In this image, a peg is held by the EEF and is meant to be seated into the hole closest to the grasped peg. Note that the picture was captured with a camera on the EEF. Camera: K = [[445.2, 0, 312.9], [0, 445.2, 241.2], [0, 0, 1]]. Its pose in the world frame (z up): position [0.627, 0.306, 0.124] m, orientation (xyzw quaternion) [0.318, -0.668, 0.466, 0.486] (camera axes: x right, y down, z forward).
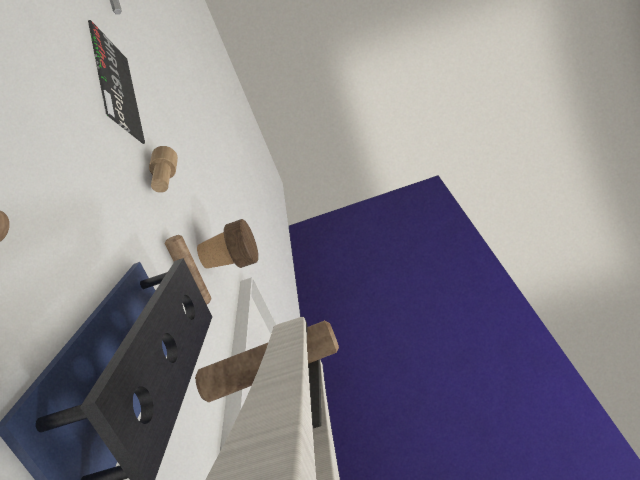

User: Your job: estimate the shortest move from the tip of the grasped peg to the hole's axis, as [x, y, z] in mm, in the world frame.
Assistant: [-0.3, -0.2, 0.0]

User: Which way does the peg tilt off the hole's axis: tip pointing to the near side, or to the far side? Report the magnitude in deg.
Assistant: Near side, 9 deg

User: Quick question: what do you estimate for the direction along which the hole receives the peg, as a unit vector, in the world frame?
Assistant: [0.00, 0.00, -1.00]

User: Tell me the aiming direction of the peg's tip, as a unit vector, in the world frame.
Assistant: [0.03, 0.17, -0.98]

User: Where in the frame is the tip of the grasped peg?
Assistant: (200, 387)

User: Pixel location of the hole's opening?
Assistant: (143, 404)

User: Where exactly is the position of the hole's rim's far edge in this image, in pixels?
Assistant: (152, 402)

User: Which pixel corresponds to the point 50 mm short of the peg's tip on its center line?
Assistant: (327, 337)

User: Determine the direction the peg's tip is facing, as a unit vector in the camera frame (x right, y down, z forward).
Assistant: [-0.94, 0.35, -0.08]

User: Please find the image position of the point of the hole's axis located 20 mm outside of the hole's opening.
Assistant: (193, 389)

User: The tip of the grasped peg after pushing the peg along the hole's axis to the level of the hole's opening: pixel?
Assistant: (142, 404)
